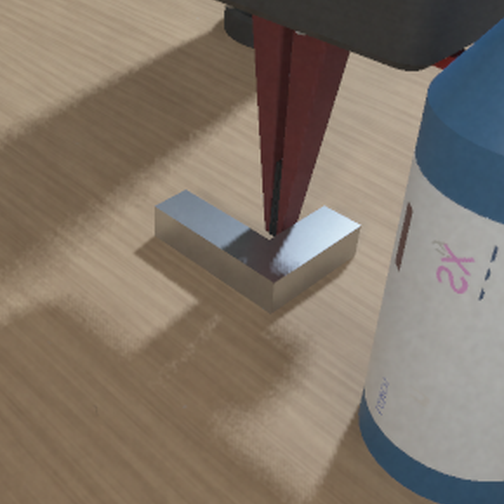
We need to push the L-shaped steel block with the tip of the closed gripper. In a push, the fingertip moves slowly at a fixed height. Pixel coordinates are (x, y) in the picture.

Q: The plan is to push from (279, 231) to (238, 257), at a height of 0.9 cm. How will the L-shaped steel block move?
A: It slides along with almost no turn.
